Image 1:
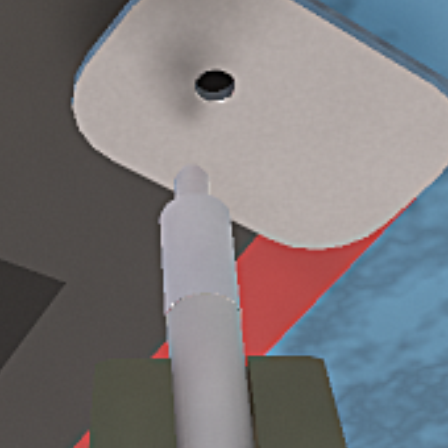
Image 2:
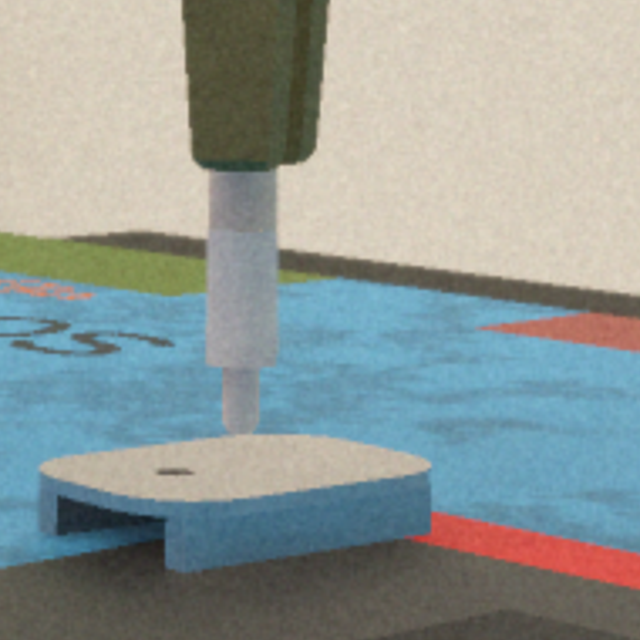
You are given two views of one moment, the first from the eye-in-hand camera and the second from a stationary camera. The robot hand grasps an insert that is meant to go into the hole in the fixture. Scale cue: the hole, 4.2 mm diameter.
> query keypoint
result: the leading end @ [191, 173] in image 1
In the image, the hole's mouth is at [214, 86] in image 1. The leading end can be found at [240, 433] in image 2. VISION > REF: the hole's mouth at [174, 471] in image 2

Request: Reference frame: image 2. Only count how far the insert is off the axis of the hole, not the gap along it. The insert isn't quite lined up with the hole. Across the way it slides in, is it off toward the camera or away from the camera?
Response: toward

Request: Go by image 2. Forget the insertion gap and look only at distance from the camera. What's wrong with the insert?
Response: Too close to the camera.
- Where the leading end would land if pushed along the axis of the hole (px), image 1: [189, 142]
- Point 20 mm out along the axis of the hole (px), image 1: [224, 218]
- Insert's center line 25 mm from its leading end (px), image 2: [243, 192]

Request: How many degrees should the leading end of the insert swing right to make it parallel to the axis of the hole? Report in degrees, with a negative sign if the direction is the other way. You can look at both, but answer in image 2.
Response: 0

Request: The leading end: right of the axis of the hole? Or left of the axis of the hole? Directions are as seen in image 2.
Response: Right

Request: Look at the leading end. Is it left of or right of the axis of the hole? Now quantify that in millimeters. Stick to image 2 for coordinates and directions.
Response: Right, 6.8 mm
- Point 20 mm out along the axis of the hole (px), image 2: [177, 282]
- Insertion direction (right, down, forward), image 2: [-0.01, 1.00, 0.06]
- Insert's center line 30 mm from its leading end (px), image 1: [209, 388]
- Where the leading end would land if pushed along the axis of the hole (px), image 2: [239, 481]
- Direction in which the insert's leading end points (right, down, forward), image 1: [-0.04, -0.74, 0.67]
